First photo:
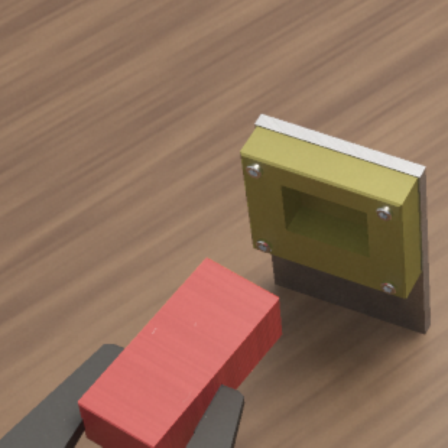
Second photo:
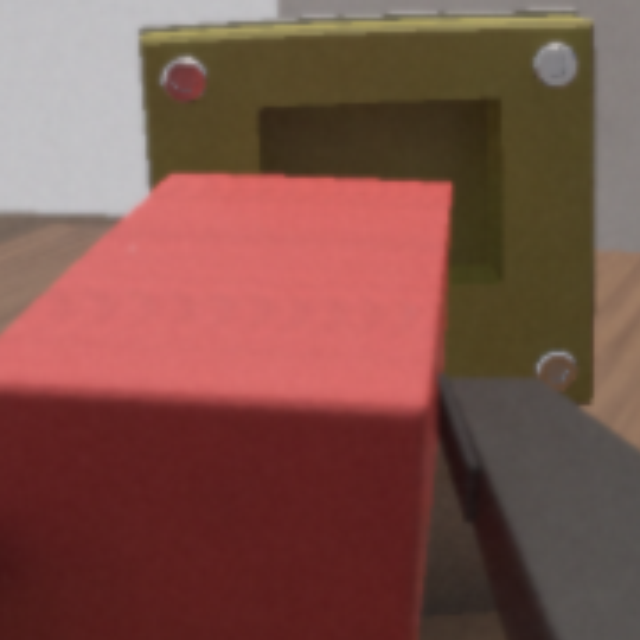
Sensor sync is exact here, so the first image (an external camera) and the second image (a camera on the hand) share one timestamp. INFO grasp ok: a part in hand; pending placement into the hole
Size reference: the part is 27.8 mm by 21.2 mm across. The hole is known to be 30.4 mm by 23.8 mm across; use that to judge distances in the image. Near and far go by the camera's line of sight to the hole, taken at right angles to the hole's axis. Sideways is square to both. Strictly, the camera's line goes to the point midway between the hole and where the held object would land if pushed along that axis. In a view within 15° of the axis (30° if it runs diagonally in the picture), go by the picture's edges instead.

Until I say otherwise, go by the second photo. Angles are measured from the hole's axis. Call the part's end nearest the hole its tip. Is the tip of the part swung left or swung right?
It's swung right.
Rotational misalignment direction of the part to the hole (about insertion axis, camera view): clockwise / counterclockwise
clockwise
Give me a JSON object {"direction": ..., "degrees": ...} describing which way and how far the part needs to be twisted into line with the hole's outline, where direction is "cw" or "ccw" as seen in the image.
{"direction": "ccw", "degrees": 3}
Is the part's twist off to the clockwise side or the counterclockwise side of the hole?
clockwise
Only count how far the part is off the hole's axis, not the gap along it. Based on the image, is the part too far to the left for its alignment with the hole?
Yes
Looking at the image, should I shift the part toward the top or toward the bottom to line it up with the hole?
Shift it toward the top of the image.
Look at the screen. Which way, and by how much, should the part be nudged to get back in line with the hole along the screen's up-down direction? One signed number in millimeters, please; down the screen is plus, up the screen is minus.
-2.6 mm
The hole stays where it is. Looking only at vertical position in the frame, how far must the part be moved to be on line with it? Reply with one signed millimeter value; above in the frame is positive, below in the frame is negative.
+2.6 mm
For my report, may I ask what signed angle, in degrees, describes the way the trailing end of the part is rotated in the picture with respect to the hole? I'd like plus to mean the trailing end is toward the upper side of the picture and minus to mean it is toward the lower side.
-3°
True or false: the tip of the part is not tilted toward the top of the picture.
False
